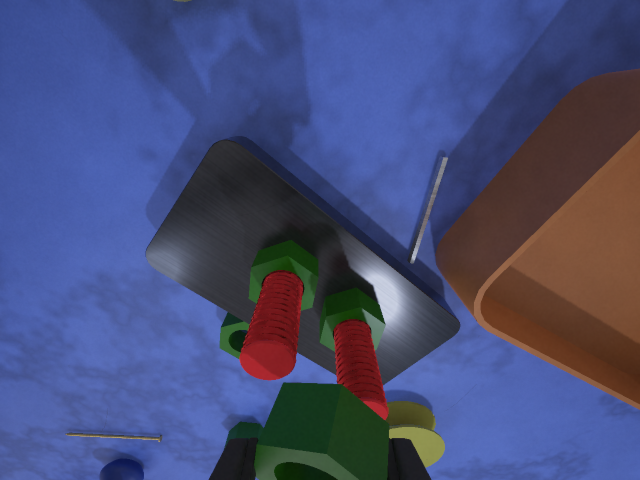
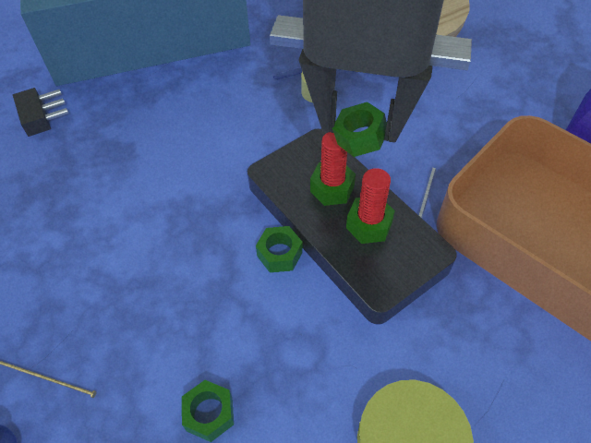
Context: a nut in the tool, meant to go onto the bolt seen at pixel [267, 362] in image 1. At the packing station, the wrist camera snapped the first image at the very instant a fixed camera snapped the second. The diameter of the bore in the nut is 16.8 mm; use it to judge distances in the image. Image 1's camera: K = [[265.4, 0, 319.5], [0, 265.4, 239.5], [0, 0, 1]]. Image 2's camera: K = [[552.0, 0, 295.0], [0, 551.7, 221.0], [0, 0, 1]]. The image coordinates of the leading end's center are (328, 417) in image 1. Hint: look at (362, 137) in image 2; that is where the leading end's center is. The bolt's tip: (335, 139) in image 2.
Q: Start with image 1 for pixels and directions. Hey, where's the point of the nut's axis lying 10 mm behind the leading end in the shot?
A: (317, 465)
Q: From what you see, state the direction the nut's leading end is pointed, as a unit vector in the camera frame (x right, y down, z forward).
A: [0.27, -0.45, 0.85]
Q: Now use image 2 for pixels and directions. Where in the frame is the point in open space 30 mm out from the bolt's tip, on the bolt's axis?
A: (337, 102)
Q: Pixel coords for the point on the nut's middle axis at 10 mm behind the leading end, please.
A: (359, 125)
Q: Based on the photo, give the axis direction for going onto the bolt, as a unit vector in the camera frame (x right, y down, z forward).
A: [0.02, 0.57, 0.82]
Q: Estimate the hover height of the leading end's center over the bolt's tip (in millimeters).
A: 11
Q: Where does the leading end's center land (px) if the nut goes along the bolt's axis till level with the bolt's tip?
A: (361, 151)
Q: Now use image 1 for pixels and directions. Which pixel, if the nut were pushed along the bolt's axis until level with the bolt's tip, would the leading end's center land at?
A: (327, 376)
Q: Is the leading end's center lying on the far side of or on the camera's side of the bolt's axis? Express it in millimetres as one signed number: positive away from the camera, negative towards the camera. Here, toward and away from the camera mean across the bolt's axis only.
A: +4
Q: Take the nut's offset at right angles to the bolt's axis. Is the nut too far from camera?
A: Yes
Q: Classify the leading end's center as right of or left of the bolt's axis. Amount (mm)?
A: 17 mm right
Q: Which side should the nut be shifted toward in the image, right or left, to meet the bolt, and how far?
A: Left, 17 mm
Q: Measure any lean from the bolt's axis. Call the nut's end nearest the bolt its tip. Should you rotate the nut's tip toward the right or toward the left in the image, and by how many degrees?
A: Toward the left, 15°
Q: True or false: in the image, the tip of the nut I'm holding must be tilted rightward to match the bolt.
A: False
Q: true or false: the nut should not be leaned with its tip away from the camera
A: false
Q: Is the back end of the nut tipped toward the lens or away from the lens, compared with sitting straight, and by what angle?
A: Away from the lens, 3°
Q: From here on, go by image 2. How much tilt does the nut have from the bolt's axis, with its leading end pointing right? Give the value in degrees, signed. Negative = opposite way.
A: +16
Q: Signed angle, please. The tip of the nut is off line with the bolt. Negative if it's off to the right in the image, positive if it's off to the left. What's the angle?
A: -16°
